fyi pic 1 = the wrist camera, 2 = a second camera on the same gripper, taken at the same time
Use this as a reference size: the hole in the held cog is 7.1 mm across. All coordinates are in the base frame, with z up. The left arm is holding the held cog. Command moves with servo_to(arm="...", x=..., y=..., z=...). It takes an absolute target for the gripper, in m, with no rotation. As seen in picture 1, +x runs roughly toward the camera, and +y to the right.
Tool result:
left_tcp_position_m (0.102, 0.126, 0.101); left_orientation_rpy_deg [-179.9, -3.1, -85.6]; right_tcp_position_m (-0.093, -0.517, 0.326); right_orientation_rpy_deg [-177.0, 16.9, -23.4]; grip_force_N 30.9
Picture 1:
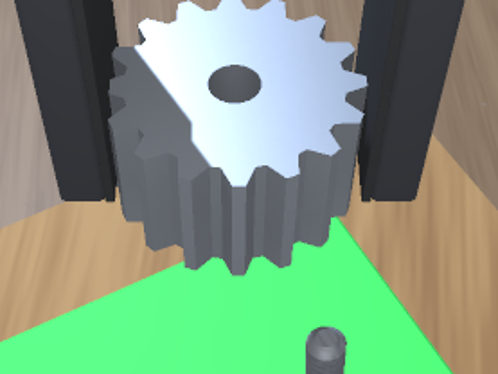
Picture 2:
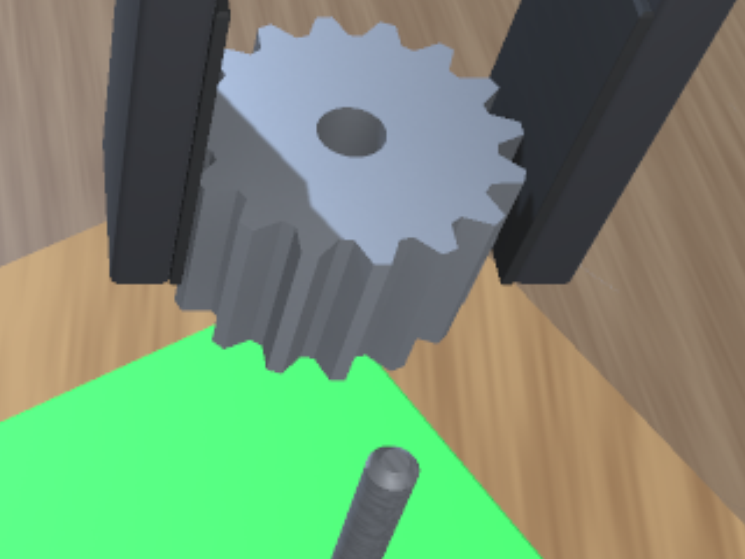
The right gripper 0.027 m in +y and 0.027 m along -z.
servo_to(arm="right", x=-0.093, y=-0.490, z=0.299)
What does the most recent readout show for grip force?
30.9 N
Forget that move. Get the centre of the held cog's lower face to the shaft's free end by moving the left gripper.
servo_to(arm="left", x=0.111, y=0.141, z=0.072)
